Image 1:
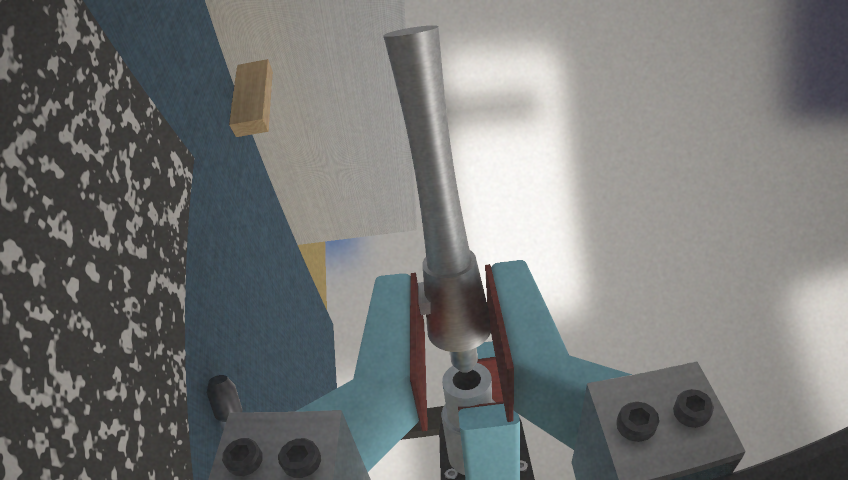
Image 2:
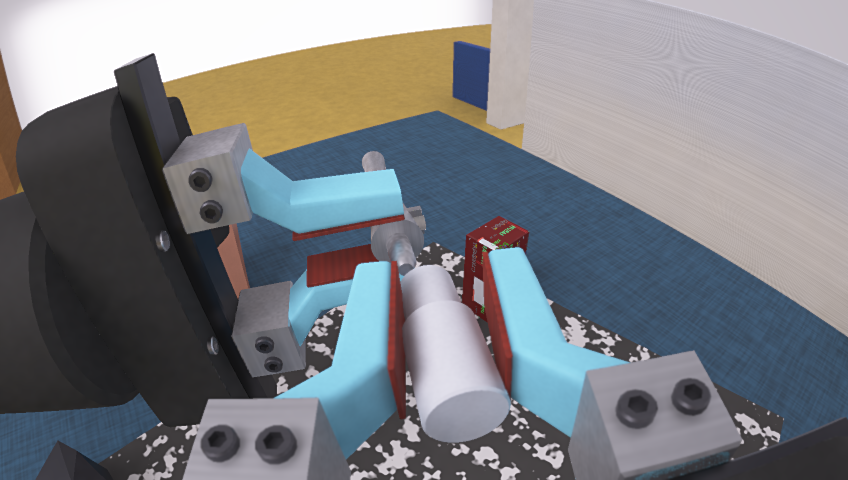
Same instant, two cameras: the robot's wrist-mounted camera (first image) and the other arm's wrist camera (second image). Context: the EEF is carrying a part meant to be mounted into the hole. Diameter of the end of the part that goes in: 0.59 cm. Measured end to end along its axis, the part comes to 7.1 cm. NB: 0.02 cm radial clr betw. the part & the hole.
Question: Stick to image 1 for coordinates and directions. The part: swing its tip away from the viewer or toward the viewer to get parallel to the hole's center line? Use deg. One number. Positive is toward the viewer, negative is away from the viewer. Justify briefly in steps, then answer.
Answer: If it were straight, the part would be seen about 43° from end-on
It's seen about 42° from end-on
Its tail end leans 43 - 42 = 1° toward the viewer, so its tip points away from the viewer
So: +1
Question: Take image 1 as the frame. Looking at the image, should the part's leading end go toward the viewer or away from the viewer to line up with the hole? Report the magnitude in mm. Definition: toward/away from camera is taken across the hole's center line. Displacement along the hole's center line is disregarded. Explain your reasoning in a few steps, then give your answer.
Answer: Image 1: tip at [465, 366], hole at [466, 379]
Image 2: tip at [405, 269], hole at [425, 287]
Let g be the gap along the axis, d the offset away from image 1's camera, and s the offset to the right in image 1
s ≈ 0.0 mm
In image 1 it looks 2.8 mm out along the axis: 0.66 g + 0.75 d = 2.8
In image 2 it looks -3.1 mm across the axis (right is positive): 0.99 d + 0.13 s = -3.1
Solving: g = 7.8 mm, d = -3.1 mm
So: Away, 3.1 mm
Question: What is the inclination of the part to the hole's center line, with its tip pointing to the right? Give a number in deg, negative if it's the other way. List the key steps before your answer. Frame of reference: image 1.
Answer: Tip at [465, 366]
50 mm back along its center line: [432, 157]
If it were straight, that would be at [442, 154]
The difference has a component of 10.9 px to the left
At about 6.16 px/mm, that's 10.9 / 6.16 = 1.8 mm
Its tail end leans asin(1.8 / 50) = 2° that way, so its tip points to the right
So: +2
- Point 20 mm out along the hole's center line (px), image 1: [460, 317]
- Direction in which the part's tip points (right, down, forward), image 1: [0.16, 0.83, 0.53]
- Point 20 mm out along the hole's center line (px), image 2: [410, 238]
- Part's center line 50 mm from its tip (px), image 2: [379, 184]
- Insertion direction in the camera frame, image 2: [0.19, 0.52, -0.83]
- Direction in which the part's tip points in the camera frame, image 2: [0.20, 0.49, -0.85]
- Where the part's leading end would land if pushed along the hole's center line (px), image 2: [411, 290]
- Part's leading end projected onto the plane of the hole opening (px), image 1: [467, 389]
